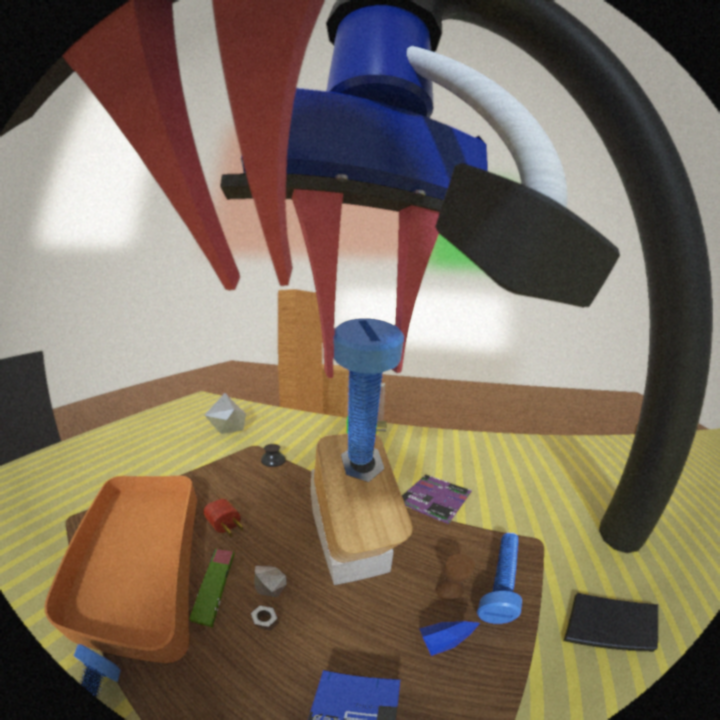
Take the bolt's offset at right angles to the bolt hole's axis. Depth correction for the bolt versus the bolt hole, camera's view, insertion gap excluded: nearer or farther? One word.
farther
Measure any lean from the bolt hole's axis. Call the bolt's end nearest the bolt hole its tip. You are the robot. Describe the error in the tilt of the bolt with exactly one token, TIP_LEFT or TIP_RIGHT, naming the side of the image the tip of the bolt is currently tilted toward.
TIP_RIGHT
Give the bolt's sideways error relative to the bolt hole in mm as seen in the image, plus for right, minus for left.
-2.9 mm
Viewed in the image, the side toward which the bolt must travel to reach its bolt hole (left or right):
Right
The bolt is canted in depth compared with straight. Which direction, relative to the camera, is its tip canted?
Toward the camera
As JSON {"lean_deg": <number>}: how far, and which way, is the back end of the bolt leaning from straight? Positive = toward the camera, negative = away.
{"lean_deg": -5.6}
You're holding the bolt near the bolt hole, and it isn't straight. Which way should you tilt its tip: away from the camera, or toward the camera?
away
